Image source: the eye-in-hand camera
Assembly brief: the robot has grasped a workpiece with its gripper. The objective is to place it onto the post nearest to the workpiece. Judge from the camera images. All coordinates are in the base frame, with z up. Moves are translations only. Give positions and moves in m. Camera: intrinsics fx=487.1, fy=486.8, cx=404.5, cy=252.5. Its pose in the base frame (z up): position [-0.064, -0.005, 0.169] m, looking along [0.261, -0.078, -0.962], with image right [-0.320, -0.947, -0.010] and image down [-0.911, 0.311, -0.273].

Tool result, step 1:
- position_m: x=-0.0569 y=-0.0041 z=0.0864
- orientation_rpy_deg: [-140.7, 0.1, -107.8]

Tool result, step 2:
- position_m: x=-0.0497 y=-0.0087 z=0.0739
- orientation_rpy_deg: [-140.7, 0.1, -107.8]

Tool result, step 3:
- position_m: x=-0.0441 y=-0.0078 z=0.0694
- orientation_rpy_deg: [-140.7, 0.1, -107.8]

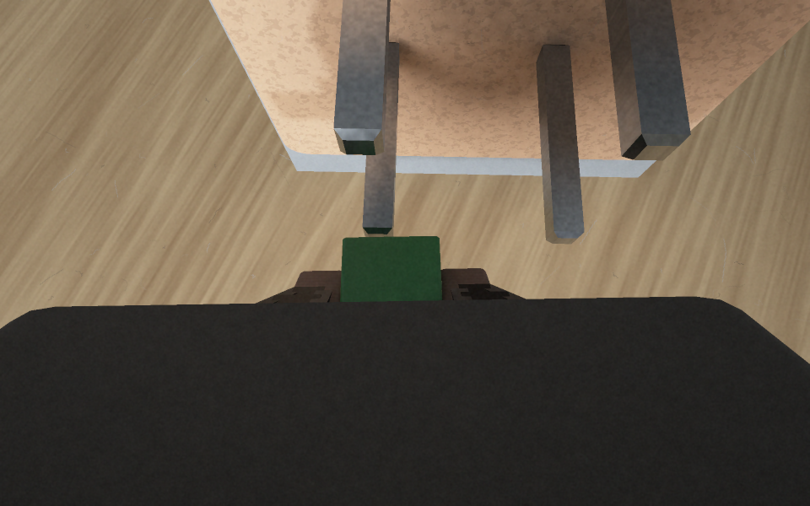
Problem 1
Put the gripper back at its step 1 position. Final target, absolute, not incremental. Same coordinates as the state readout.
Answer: x=-0.0569 y=-0.0041 z=0.0864
